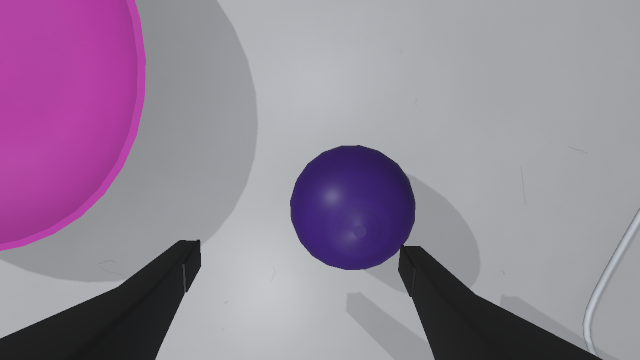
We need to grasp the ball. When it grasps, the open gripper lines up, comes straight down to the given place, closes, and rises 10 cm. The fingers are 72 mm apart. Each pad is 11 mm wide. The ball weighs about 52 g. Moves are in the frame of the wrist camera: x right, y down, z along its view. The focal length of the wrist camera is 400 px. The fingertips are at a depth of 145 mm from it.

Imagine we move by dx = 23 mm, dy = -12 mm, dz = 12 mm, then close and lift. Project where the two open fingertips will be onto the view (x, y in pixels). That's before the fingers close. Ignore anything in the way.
[269, 217] and [451, 222]

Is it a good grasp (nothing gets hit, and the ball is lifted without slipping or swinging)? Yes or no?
No
